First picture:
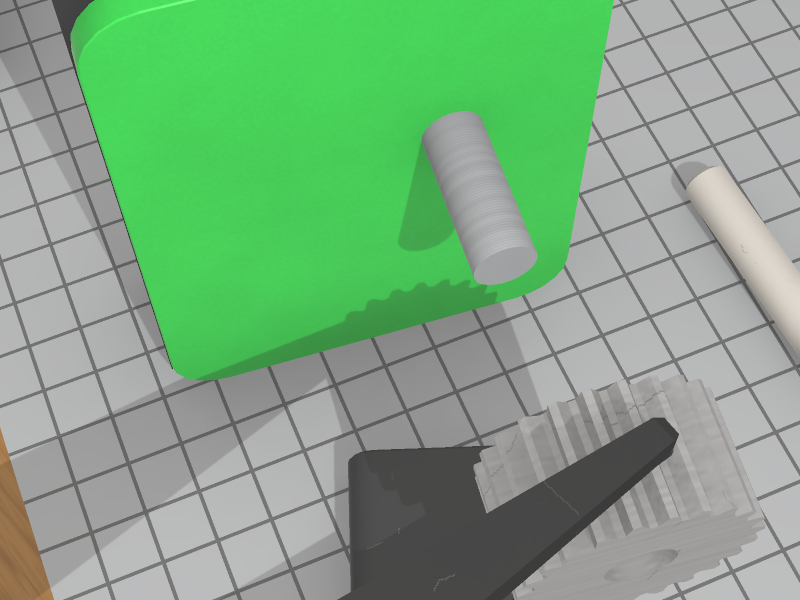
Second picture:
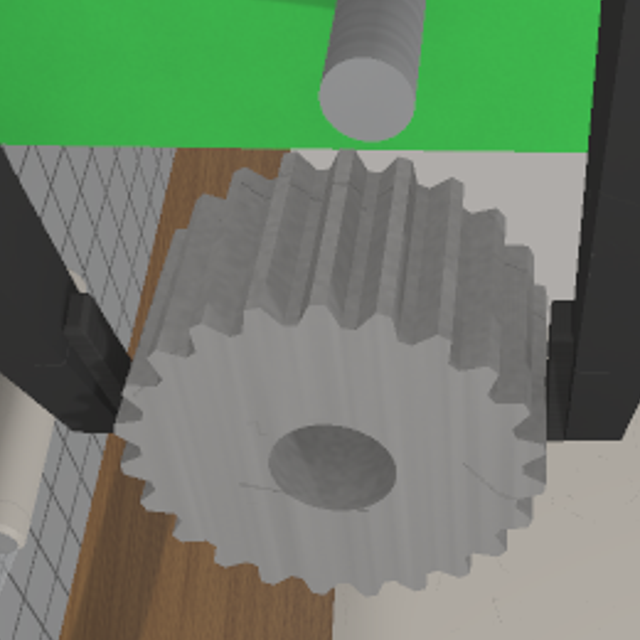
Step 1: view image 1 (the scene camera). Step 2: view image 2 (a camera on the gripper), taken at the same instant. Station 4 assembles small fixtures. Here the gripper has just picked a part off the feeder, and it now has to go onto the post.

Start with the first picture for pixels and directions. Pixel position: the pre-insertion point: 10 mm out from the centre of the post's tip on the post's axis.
(524, 313)
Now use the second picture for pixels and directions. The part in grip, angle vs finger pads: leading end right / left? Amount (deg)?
Right, 1°
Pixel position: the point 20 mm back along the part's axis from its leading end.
(336, 447)
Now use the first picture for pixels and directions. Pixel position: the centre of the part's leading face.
(592, 436)
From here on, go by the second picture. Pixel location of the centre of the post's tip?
(367, 100)
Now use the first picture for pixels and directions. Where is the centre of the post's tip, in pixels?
(505, 266)
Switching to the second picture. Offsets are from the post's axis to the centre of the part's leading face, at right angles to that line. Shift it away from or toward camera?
Toward
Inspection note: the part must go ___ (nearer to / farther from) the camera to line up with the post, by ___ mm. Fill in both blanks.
Nearer to, 2.2 mm
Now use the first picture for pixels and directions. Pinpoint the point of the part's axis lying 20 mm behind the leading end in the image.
(634, 548)
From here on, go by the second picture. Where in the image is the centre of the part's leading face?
(357, 312)
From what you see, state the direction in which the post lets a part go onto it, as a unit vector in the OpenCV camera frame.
[0.02, -0.77, 0.64]
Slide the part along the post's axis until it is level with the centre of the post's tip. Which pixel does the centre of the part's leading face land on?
(383, 119)
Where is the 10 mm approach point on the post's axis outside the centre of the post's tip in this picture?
(359, 148)
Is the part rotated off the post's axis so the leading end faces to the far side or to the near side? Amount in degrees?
Far side, 1°
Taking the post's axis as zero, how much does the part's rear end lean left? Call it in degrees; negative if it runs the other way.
1
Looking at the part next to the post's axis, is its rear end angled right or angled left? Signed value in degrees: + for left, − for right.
1
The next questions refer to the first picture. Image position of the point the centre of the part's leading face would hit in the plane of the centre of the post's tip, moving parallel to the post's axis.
(520, 256)
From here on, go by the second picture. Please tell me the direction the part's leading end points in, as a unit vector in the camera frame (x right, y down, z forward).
[0.03, -0.75, 0.66]
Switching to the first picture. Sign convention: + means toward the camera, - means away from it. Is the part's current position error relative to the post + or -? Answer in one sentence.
The error is +.
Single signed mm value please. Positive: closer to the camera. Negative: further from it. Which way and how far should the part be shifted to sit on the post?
-1.2
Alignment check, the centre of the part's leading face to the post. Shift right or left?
Left
